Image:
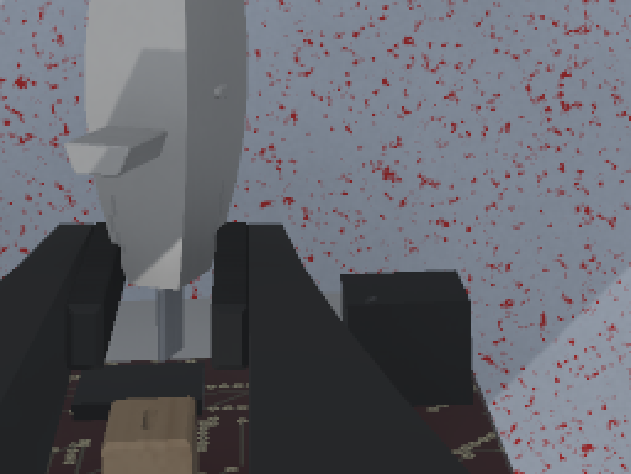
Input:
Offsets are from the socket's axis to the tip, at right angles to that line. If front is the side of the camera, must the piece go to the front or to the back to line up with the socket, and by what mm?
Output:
To the front, 4.2 mm.
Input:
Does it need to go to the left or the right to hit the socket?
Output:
left
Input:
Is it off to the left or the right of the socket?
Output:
right
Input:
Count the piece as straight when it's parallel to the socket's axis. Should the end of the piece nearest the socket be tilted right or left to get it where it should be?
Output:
right
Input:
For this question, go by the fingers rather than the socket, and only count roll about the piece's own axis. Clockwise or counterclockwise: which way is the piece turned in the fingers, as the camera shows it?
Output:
clockwise
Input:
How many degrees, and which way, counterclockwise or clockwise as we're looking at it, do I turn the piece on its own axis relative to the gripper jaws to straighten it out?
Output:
21 degrees counterclockwise
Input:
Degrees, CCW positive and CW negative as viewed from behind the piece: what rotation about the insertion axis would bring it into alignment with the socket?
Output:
21°
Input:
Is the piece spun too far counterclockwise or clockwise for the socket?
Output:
Clockwise
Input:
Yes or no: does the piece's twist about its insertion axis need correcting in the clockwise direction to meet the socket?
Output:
No
